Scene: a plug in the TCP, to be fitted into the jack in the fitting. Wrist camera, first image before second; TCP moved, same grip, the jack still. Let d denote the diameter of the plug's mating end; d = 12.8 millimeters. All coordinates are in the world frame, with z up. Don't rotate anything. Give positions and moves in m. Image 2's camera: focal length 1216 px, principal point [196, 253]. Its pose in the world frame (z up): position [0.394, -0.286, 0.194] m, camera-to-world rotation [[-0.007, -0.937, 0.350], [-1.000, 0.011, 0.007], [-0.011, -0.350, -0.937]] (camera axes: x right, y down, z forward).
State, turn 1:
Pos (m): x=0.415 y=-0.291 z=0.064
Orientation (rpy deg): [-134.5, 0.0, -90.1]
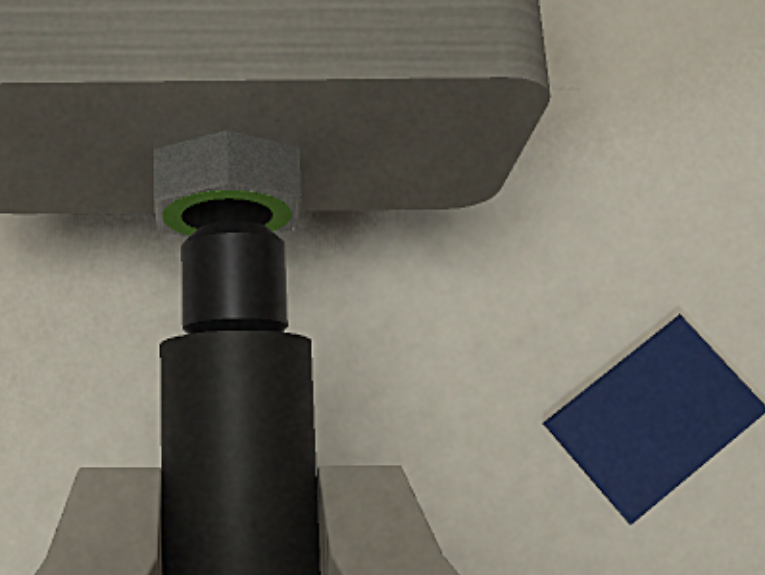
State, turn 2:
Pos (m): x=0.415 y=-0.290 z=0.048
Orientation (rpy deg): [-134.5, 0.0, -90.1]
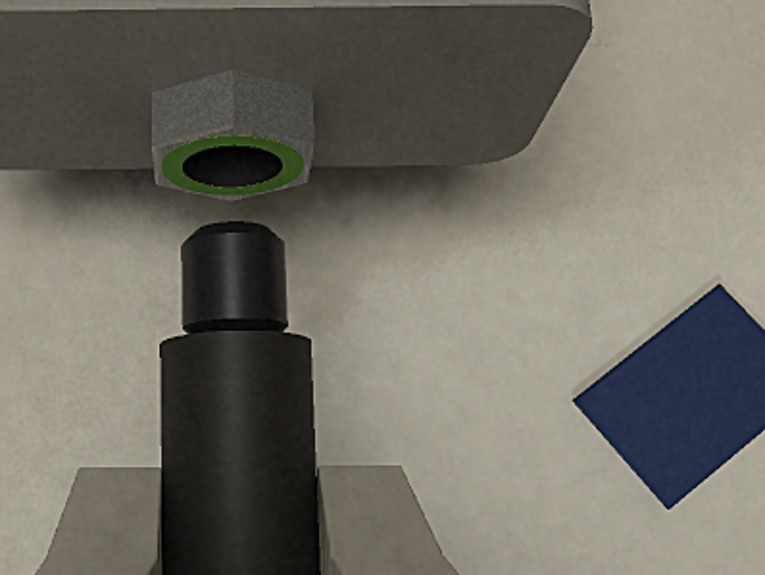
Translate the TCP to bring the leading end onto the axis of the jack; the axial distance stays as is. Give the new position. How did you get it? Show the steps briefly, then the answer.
Now at x=0.415 y=-0.290 z=0.048
Move by x=0.000 y=0.000 z=-0.005
x: 0.415 + 0.000 = 0.415
y: -0.290 + 0.000 = -0.290
z: 0.048 - 0.005 = 0.043
Answer: x=0.415 y=-0.290 z=0.043
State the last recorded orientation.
[-134.5, 0.0, -90.1]
